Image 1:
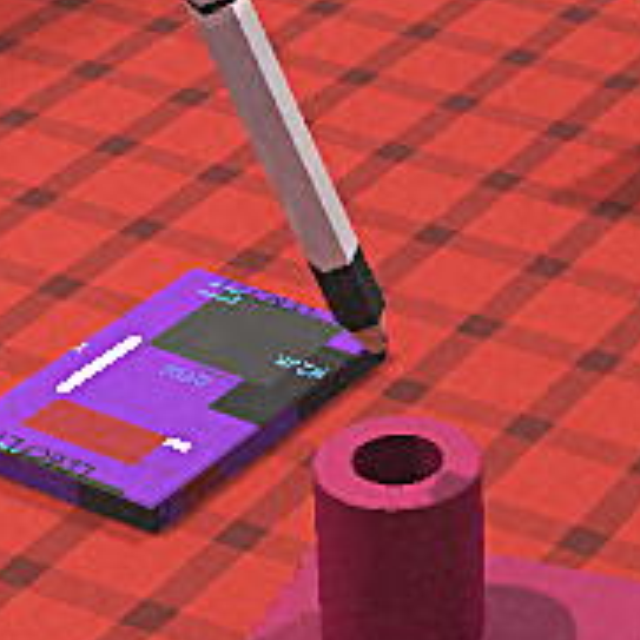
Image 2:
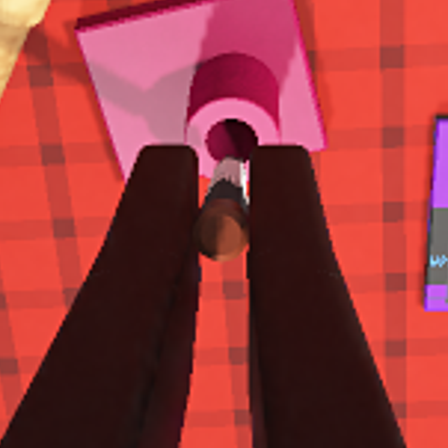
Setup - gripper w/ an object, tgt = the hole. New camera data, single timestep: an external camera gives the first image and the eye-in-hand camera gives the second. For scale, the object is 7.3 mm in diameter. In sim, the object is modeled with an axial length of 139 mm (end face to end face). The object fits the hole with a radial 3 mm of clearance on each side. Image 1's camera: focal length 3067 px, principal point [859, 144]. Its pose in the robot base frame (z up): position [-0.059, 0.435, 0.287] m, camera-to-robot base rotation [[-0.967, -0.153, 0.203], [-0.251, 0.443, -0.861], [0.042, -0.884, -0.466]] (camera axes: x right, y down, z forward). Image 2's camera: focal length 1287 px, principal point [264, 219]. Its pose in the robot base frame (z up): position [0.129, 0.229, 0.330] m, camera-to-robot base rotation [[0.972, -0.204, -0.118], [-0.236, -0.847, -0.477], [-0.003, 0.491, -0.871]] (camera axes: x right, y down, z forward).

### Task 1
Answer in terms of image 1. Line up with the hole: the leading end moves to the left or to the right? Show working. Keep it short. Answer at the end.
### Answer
Leading end at [382, 359], hole at [397, 459]
Gap along the axis ≈ 17.9 mm
Pushed straight in, it lands at [386, 466]
Its miss has a component of 11.9 px to the left
Scale that way ≈ 7.09 px/mm
Offset = 11.9 / 7.09 = 1.7 mm
=> right
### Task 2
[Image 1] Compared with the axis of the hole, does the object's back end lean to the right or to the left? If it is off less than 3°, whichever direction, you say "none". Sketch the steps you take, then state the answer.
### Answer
Leading end at [382, 359]
50 mm back along its center line: [273, 121]
If it were straight, that would be at [370, 37]
The difference has a component of 99.0 px to the left
At about 7.81 px/mm, that's 99.0 / 7.81 = 12.7 mm
Its back end leans asin(12.7 / 50) = 15° that way, so its leading end points to the right
=> left
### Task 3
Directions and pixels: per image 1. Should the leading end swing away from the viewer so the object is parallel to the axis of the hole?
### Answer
no
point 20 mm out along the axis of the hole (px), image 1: [393, 340]
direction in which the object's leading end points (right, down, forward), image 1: [0.16, 0.66, 0.73]
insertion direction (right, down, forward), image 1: [-0.04, 0.88, 0.47]
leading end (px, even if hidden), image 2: [231, 167]
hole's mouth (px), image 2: [231, 142]
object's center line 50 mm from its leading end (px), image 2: [229, 183]
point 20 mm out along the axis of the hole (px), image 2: [229, 179]
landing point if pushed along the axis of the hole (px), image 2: [233, 134]
